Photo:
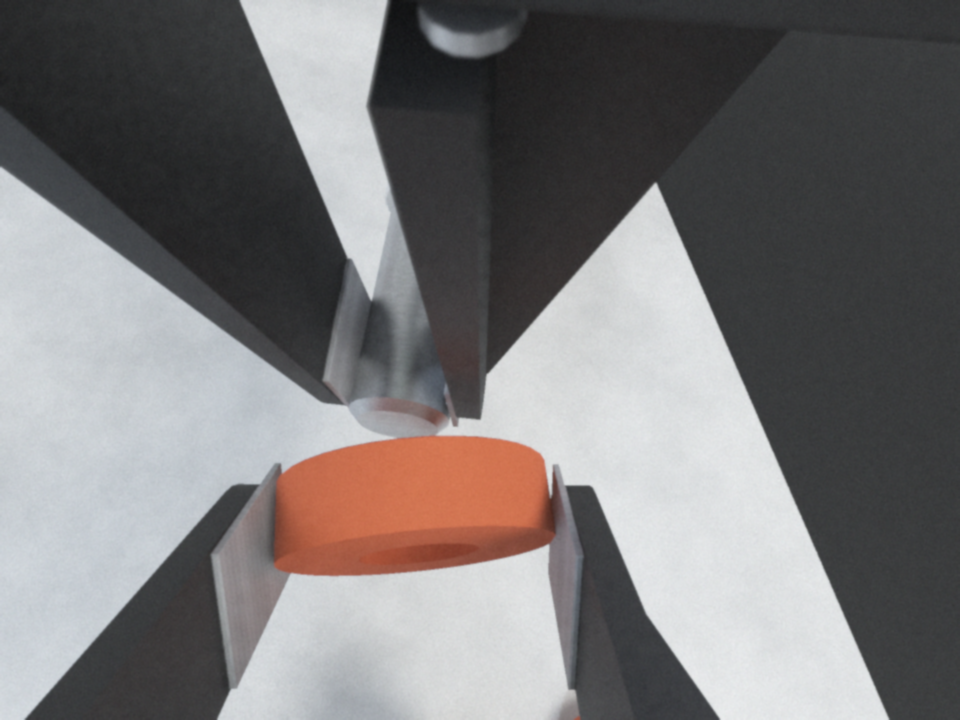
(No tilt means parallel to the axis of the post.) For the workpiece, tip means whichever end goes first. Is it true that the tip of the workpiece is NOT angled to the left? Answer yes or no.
no
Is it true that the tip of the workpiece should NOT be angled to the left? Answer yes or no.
yes
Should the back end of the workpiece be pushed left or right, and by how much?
Left, 13°
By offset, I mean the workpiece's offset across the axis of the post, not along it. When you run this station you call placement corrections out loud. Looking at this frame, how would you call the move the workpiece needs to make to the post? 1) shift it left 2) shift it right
1
